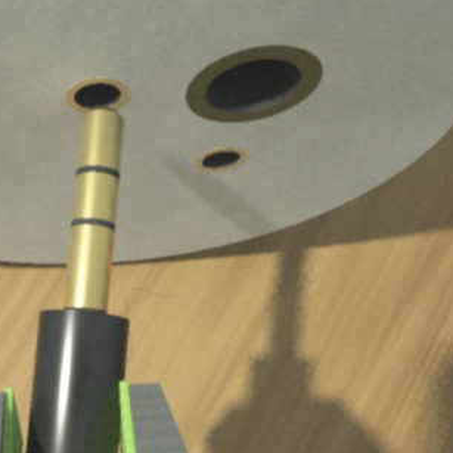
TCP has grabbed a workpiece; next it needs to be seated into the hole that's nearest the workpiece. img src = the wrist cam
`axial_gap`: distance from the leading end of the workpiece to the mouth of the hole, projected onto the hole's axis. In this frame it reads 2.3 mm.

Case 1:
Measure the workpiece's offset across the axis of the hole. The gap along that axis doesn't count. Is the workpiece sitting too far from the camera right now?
Yes
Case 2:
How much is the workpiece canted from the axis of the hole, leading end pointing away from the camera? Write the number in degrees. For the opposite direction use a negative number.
-5
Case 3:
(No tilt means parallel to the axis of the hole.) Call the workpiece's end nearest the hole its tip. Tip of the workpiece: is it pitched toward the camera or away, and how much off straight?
Toward, 5°
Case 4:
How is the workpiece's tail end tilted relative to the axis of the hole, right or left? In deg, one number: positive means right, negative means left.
-9
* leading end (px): [103, 113]
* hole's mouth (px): [97, 96]
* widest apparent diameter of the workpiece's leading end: 30 px
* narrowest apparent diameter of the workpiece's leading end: 13 px
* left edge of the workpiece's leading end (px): [88, 112]
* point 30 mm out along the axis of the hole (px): [110, 296]
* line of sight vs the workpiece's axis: 65°
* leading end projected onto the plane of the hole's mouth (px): [102, 99]
